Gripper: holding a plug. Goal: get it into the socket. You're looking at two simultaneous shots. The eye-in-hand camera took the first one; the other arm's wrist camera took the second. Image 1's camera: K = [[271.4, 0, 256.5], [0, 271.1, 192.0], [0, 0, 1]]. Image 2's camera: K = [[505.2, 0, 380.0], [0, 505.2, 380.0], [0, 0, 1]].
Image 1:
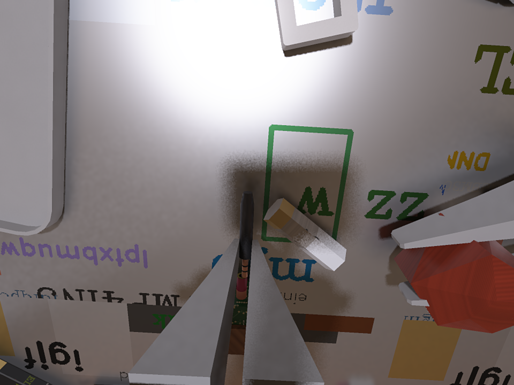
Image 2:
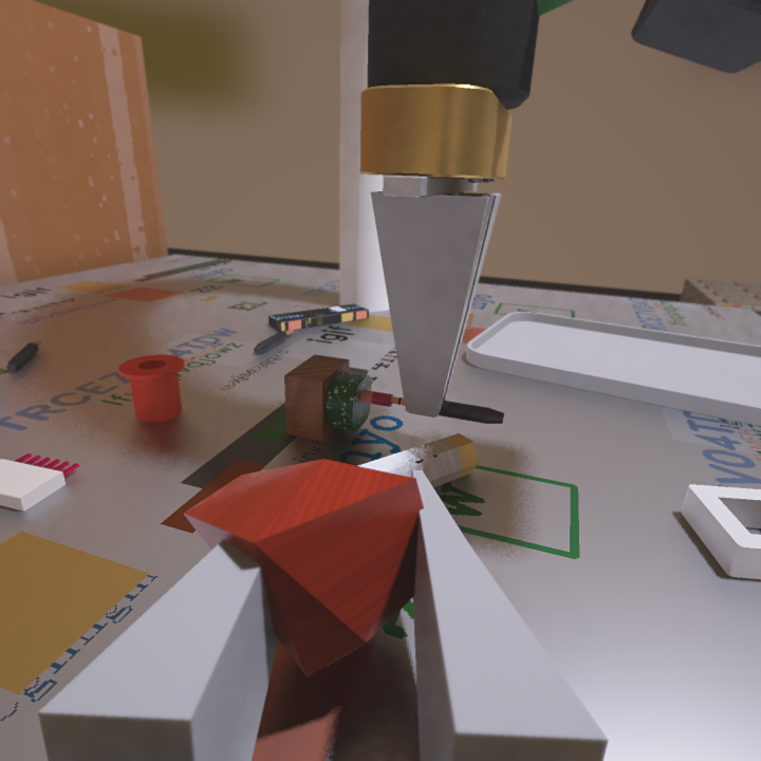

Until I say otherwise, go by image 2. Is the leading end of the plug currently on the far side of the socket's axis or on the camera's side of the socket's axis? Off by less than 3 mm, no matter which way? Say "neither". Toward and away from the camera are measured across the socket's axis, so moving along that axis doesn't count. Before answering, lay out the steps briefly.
Image 2: tip at [391, 399], socket at [391, 400]
Image 1: tip at [244, 276], socket at [242, 275]
Let g be the gap along the axis, d the offset away from image 2's camera, and s the offset downward in image 2
s ≈ -0.5 mm
In image 2 it looks -0.4 mm out along the axis: 0.97 g + 0.26 d = -0.4
In image 1 it looks 1.6 mm across the axis (right is positive): -0.88 d + 0.47 s = 1.6
Solving: g = 0.1 mm, d = -2.1 mm
Answer: neither
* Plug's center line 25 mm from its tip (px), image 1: [246, 239]
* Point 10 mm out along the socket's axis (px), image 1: [242, 261]
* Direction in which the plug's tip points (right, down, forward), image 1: [-0.05, 0.95, 0.30]
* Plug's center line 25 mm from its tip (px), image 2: [441, 408]
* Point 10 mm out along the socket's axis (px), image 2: [411, 404]
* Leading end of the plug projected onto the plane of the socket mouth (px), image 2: [390, 399]
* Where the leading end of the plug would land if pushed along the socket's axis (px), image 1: [244, 277]

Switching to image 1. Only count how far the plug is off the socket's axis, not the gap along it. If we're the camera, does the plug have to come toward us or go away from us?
away from us

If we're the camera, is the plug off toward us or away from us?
toward us
